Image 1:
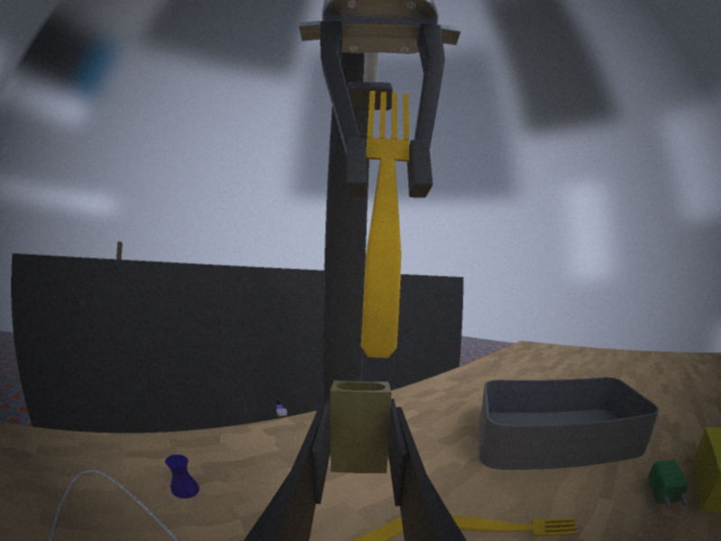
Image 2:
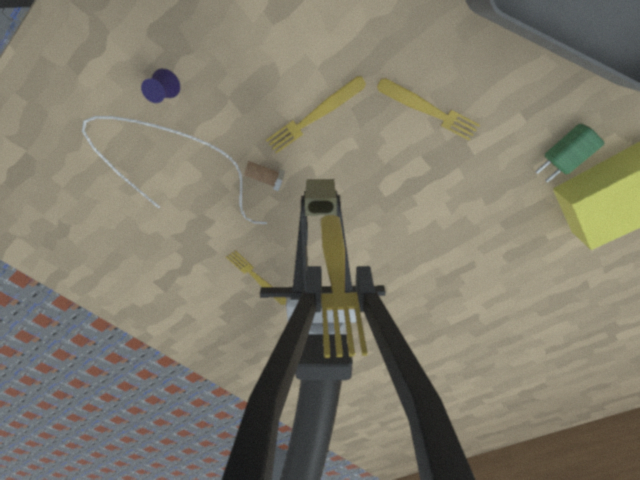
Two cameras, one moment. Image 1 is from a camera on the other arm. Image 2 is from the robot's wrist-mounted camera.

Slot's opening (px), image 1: [361, 386]
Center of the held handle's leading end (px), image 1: [378, 356]
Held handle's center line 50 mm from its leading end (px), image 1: [384, 230]
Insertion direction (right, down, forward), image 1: [-0.03, 0.99, -0.11]
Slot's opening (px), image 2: [320, 207]
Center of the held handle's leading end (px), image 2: [329, 217]
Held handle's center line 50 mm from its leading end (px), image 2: [334, 258]
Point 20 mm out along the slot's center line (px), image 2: [320, 219]
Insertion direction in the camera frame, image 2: [0.00, -0.53, 0.85]
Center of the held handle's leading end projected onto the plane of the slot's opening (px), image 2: [329, 208]
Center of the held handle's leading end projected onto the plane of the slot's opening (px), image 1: [377, 387]

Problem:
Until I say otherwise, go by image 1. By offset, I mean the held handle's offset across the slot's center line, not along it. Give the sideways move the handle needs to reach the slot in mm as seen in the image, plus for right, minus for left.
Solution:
-6 mm

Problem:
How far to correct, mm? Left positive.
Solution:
6 mm

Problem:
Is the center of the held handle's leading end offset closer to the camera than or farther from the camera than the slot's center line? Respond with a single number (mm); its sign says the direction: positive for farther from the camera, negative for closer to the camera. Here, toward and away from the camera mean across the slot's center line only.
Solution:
-1

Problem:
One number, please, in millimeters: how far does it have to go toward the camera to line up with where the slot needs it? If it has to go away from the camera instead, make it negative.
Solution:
-1 mm

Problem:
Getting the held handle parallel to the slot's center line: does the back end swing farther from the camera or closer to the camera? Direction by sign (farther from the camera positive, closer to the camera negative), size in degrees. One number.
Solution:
+1.5

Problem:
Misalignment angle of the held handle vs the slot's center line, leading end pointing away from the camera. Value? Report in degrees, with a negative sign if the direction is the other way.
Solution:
+1.5

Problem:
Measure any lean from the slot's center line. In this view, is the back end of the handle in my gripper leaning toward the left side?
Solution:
No

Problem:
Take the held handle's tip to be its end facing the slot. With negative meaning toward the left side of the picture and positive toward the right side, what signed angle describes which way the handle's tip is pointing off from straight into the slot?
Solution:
-1.7°

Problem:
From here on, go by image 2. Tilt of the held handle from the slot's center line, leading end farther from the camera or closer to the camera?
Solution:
Closer

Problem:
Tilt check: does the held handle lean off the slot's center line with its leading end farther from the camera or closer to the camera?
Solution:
Closer
